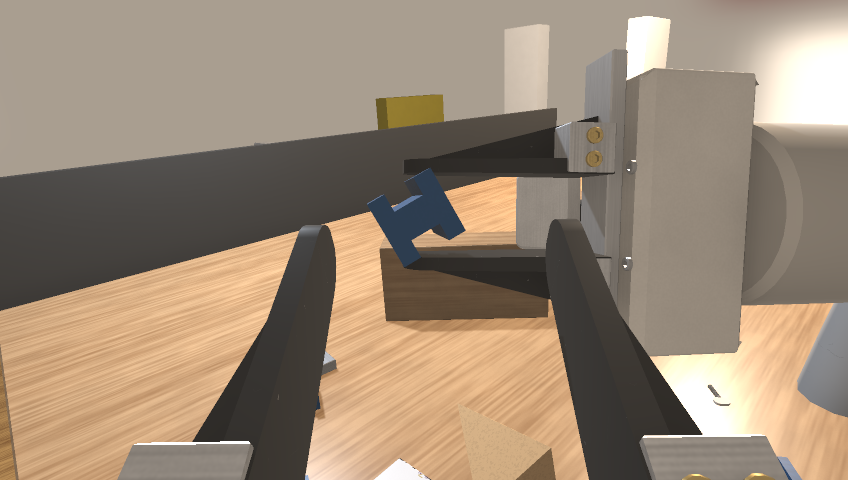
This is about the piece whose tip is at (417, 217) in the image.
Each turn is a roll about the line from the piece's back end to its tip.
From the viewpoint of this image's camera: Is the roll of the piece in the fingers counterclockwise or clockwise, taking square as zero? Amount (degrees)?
counterclockwise, 30 deg
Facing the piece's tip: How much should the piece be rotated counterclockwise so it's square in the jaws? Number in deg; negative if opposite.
-30
